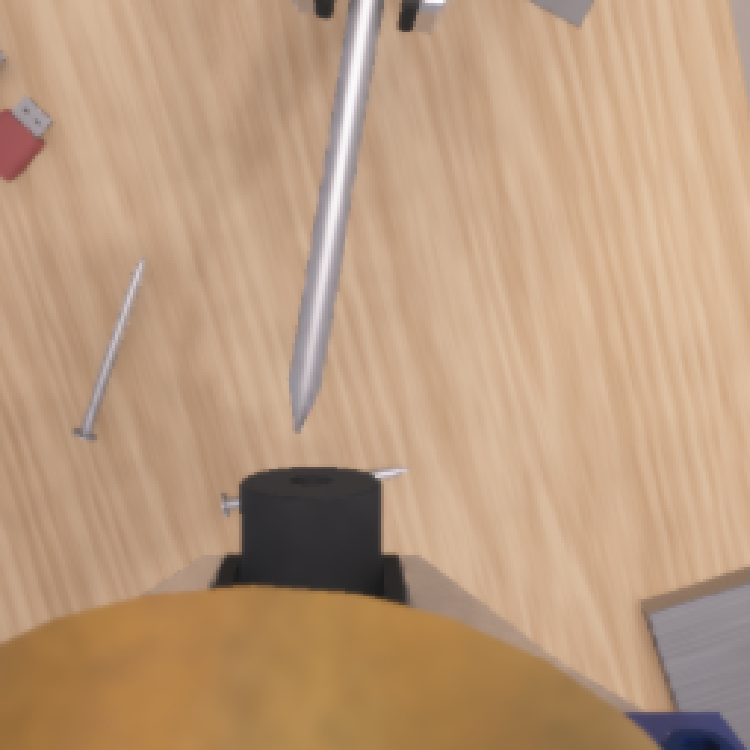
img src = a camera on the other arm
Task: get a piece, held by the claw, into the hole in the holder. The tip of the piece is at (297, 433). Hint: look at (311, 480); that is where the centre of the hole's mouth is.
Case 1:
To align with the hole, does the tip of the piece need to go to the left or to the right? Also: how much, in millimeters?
2 mm right
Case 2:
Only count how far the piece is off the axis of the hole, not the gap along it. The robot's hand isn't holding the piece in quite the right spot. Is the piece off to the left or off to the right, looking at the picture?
It's off to the left.
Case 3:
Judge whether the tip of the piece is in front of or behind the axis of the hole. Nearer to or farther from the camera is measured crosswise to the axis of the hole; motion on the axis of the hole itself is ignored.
behind
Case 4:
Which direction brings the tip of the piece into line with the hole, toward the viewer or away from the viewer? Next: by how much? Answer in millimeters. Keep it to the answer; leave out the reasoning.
6 mm toward
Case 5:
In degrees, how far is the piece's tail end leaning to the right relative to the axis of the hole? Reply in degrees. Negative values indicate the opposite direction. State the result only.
9.4
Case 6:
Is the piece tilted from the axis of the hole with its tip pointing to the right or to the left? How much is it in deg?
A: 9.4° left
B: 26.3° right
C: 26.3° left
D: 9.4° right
A
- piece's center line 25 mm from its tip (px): (325, 255)
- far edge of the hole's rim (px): (310, 475)
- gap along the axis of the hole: 5 mm
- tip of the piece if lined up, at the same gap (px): (310, 440)
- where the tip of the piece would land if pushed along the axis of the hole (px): (297, 471)
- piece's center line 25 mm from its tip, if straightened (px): (296, 252)
